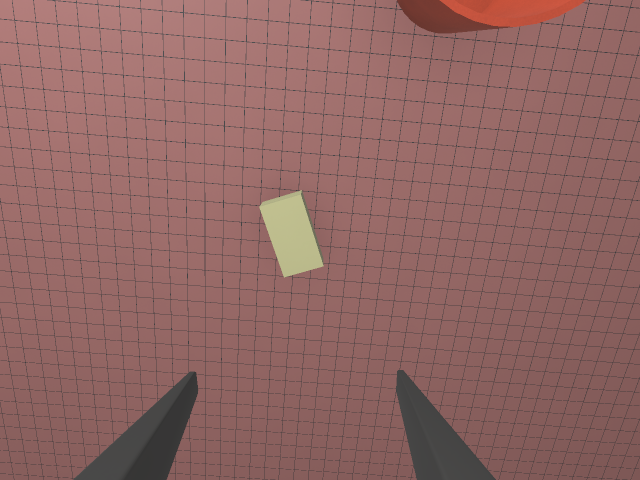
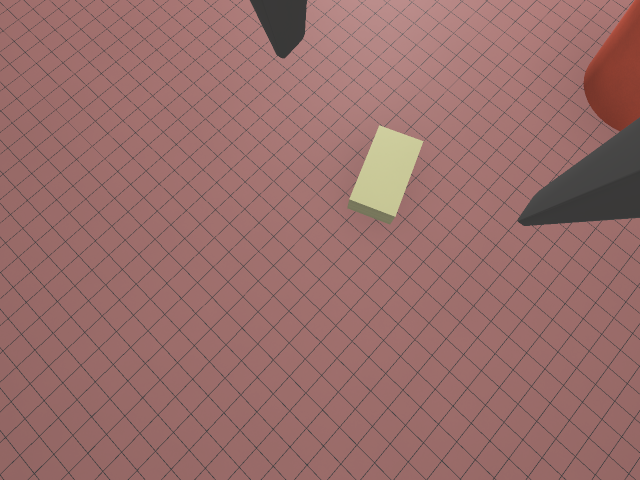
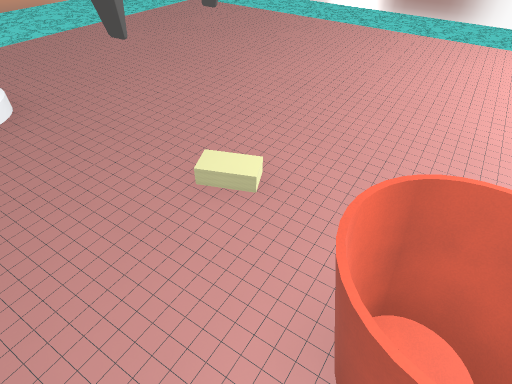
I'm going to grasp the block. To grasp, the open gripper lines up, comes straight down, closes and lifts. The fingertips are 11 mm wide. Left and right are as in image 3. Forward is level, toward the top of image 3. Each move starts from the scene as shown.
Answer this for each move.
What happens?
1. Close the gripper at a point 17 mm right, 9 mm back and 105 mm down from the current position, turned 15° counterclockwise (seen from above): It's held firmly, and lifts cleanly.
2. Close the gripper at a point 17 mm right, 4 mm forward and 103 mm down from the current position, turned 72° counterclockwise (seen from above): A finger hits the block on the way in.
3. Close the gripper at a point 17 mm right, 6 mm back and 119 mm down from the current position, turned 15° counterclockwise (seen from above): A finger hits the table on the way in.
